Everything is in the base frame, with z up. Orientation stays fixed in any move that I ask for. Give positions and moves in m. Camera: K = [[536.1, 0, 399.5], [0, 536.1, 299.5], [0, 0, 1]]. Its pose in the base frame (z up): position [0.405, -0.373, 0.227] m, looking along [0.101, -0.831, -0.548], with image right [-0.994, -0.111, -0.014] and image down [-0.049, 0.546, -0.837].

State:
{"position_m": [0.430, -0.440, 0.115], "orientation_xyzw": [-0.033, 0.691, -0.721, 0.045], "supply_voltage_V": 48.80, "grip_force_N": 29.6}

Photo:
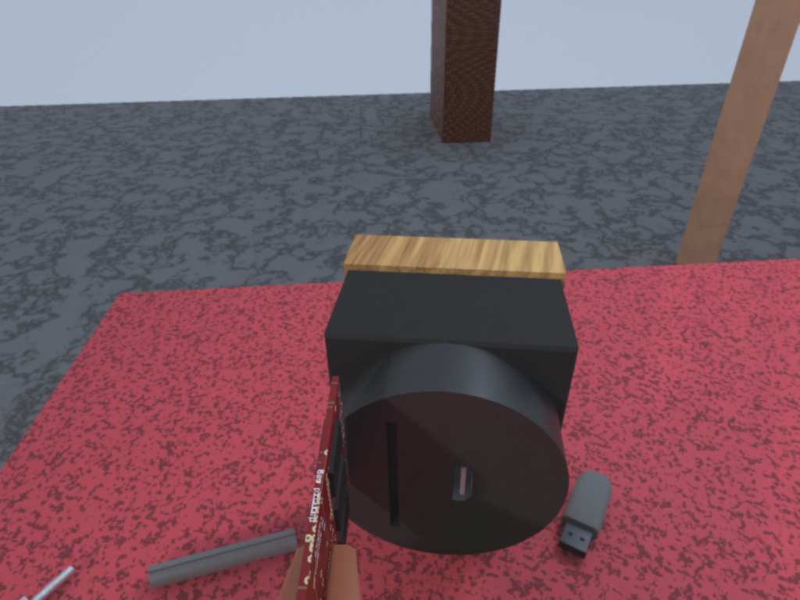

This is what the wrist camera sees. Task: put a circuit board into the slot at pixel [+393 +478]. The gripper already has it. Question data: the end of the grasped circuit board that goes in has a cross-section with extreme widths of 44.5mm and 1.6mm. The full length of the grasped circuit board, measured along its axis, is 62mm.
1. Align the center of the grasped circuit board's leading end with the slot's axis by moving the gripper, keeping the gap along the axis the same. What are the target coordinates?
[0.417, -0.440, 0.095]
